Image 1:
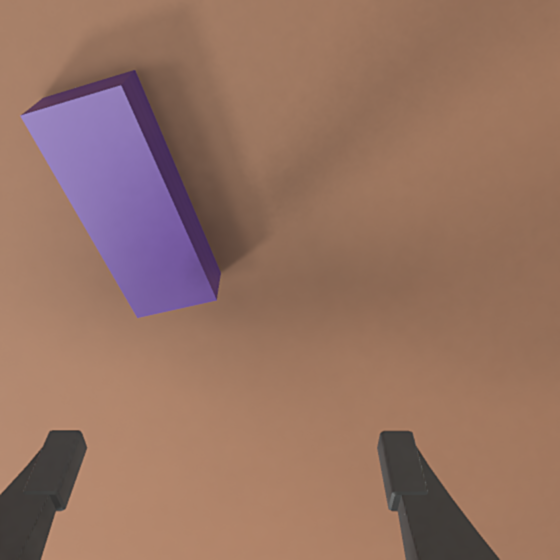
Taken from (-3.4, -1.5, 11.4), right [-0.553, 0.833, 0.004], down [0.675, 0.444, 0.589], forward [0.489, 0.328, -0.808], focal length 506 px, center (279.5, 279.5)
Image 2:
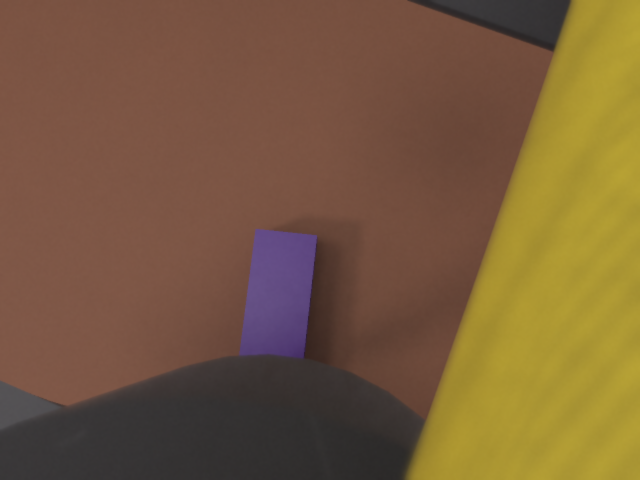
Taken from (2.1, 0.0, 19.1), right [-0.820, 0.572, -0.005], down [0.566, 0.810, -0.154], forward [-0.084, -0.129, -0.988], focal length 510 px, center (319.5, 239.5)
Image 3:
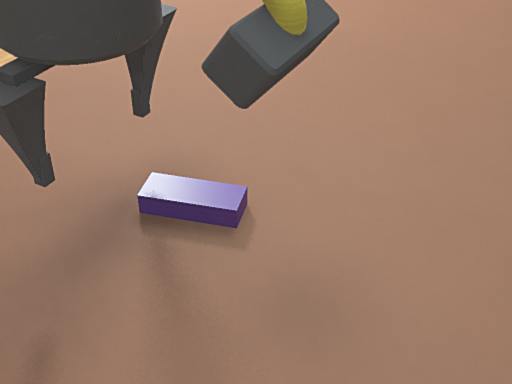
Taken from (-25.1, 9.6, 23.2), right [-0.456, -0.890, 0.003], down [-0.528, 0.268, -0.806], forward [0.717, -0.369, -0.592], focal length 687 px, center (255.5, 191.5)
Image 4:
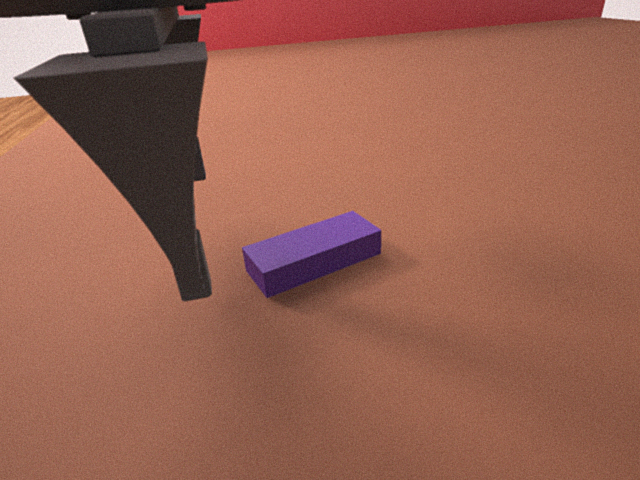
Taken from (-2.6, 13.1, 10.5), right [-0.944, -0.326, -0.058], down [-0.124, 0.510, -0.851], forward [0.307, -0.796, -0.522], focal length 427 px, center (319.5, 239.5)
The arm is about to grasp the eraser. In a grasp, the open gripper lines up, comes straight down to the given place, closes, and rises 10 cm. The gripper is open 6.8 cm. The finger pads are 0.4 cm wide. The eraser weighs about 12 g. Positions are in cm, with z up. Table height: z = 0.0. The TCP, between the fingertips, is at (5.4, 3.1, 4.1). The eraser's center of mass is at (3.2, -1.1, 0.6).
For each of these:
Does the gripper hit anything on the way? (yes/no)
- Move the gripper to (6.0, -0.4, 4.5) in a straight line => no
